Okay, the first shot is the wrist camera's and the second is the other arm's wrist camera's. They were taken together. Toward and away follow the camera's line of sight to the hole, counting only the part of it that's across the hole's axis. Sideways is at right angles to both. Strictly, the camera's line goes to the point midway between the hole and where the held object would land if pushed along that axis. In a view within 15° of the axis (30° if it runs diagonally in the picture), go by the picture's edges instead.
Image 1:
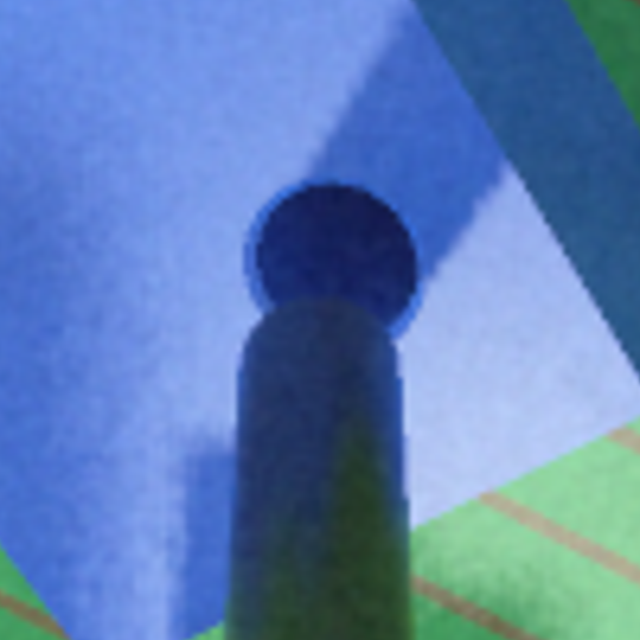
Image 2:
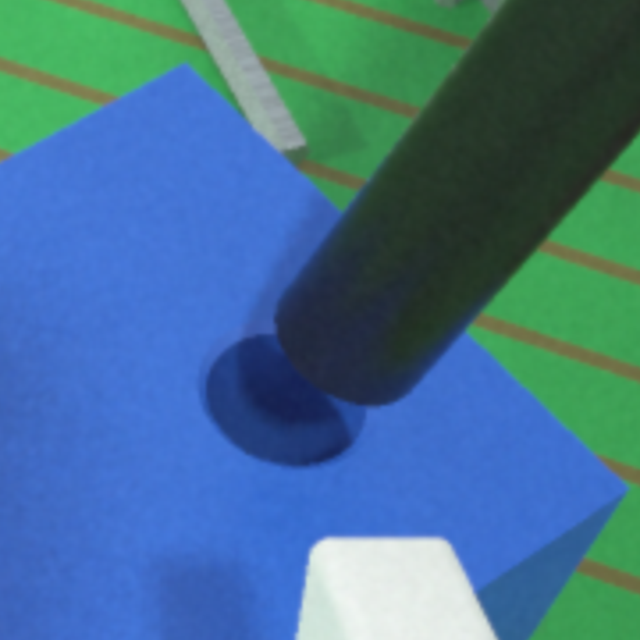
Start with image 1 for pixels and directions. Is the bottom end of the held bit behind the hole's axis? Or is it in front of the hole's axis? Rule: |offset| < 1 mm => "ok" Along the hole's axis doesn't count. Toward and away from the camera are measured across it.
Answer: behind

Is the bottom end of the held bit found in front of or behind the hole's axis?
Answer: behind

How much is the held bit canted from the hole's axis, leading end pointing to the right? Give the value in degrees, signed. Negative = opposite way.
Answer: -11

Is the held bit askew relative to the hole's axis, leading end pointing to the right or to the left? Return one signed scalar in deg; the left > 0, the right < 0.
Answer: 11

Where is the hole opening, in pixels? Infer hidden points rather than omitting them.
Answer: [334, 268]

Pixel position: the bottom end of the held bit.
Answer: [319, 365]

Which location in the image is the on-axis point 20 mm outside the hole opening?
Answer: [270, 388]

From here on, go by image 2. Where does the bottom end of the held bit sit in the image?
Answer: [341, 347]

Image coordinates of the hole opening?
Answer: [288, 392]

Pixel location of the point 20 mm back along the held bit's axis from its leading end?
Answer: [486, 170]

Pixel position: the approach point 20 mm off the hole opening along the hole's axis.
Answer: [356, 225]

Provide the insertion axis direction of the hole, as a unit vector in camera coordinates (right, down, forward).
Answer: [-0.02, 0.54, 0.84]

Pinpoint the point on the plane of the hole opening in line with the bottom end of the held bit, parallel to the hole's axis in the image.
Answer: [308, 424]

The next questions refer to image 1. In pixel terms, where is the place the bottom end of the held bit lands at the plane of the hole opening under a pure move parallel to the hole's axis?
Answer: [349, 308]

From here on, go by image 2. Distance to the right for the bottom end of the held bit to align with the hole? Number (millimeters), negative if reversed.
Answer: -2

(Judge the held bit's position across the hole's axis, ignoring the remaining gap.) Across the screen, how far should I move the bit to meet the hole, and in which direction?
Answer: 2 mm to the left

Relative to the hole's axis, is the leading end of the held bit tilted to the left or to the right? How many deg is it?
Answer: 11 degrees left

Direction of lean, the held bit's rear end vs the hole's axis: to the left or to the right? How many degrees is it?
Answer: 11 degrees right
